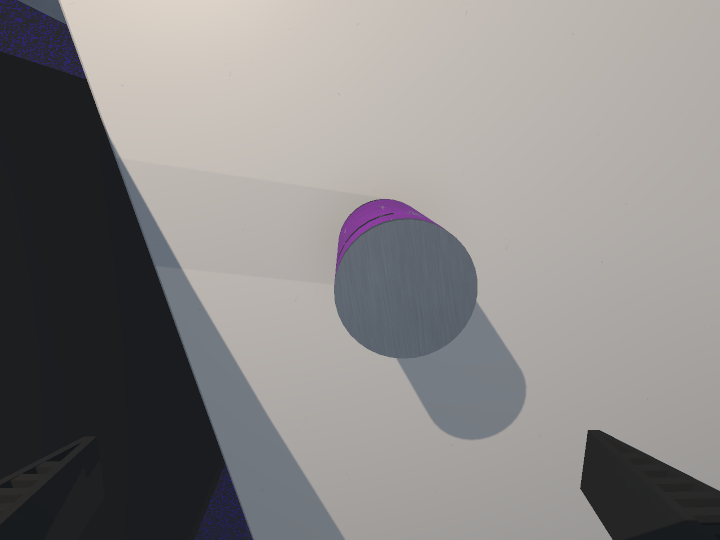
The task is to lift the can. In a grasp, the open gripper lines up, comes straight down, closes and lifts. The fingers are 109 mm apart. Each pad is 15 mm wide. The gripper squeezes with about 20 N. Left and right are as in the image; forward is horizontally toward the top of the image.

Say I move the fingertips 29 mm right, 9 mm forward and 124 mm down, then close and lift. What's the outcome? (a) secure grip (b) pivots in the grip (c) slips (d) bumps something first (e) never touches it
a

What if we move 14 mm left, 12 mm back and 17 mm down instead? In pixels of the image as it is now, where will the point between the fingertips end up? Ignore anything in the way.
[294, 463]

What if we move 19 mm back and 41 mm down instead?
[346, 432]

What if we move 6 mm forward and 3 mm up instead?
[346, 448]

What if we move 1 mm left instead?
[342, 463]
